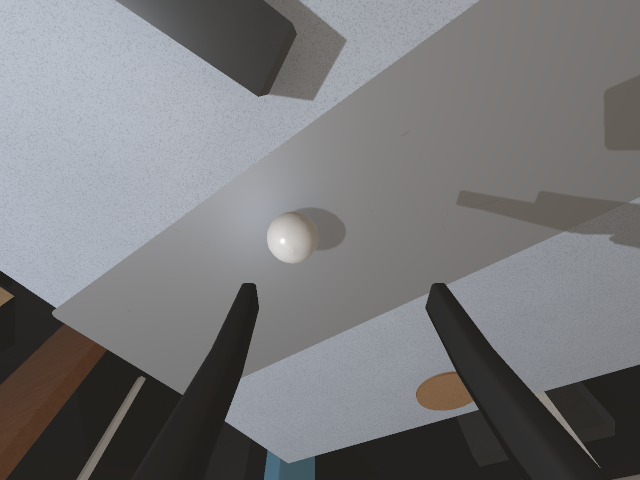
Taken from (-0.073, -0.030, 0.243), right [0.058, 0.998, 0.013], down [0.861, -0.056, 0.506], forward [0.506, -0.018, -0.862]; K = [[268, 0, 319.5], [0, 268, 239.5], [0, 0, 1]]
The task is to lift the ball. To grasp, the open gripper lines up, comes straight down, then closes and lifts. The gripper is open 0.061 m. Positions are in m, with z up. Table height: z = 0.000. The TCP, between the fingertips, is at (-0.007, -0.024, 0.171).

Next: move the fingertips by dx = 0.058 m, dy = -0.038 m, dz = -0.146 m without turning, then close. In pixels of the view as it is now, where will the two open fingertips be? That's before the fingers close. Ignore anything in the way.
(257, 238) and (322, 238)

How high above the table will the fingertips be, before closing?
0.025 m

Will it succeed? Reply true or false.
true
